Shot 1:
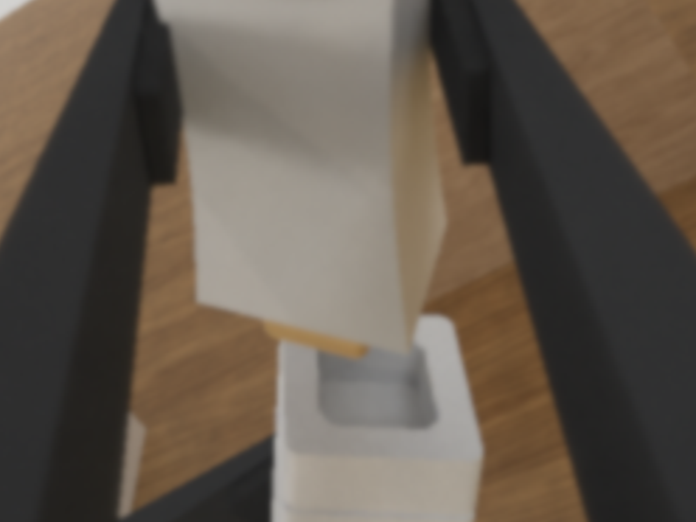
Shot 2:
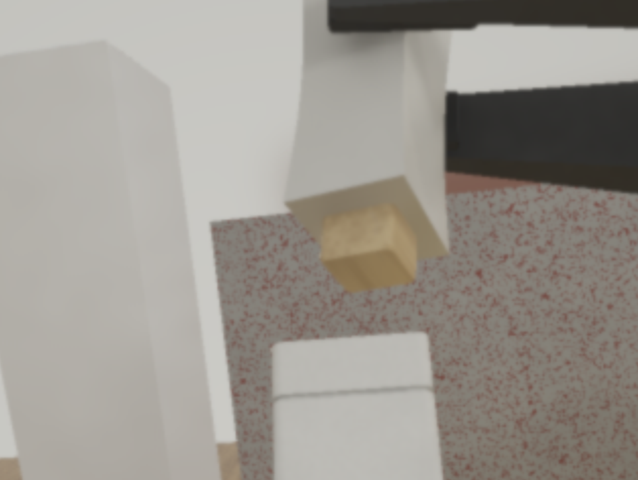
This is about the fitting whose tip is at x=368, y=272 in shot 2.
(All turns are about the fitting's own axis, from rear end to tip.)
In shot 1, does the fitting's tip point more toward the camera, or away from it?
Away

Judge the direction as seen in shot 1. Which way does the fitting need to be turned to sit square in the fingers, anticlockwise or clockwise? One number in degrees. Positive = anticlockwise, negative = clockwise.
21
